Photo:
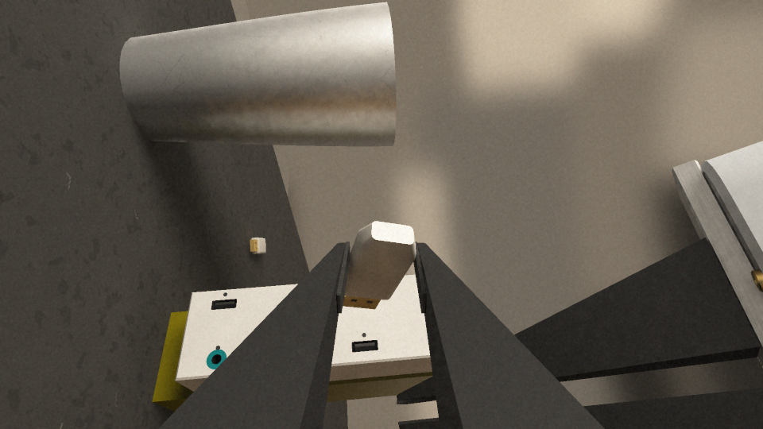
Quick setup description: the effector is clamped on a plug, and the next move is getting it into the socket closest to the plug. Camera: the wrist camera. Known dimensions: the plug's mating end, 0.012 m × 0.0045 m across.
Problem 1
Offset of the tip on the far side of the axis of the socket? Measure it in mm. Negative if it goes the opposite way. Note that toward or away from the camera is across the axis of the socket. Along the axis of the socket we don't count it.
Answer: -4.3
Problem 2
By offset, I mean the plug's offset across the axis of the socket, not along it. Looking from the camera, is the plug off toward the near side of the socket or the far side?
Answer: Near side
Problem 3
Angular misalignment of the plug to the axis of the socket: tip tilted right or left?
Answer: left
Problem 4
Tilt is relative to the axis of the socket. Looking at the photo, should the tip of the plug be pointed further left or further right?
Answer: It should be pointed further right.
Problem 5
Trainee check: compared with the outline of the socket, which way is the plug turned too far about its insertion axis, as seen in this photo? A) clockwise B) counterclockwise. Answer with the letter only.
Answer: A
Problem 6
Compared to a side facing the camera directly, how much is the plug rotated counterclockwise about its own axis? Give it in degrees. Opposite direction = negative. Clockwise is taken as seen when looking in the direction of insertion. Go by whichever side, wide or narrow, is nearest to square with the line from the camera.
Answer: 23
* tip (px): [358, 301]
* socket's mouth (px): [364, 346]
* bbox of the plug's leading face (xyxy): [340, 294, 375, 309]
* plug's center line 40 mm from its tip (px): [388, 240]
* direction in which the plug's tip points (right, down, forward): [-0.25, 0.58, 0.78]
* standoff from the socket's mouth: 63.6 mm
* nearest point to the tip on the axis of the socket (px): [359, 290]
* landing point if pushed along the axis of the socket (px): [364, 355]
